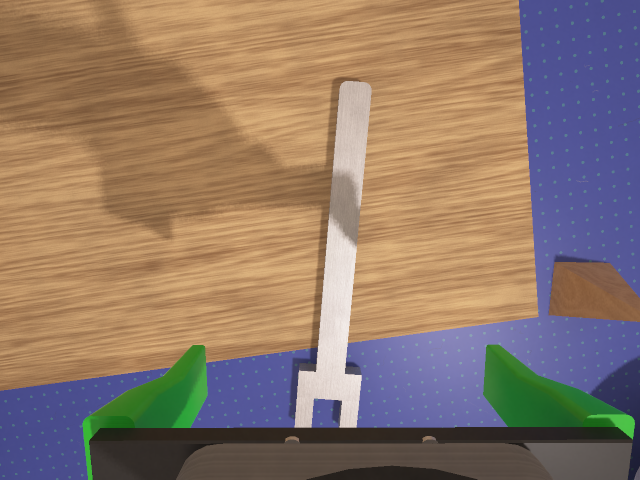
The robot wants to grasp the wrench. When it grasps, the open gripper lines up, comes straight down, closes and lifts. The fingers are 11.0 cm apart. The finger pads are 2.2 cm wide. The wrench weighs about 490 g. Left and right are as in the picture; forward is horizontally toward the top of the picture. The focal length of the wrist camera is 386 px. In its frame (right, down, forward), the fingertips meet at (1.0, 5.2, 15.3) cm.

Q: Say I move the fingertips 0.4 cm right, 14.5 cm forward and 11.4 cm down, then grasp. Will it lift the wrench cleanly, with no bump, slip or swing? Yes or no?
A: No

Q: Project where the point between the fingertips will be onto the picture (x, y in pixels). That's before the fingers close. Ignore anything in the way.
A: (342, 68)

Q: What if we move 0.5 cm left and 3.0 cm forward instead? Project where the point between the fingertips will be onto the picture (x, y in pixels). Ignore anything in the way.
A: (332, 299)

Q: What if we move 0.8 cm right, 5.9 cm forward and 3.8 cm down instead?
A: (359, 214)

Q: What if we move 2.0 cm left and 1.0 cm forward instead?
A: (294, 346)

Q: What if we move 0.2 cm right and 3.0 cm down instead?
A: (345, 340)

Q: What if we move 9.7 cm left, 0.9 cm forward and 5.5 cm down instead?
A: (156, 304)

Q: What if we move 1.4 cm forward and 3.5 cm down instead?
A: (341, 308)

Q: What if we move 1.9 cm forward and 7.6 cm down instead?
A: (337, 277)

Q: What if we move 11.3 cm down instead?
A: (334, 291)
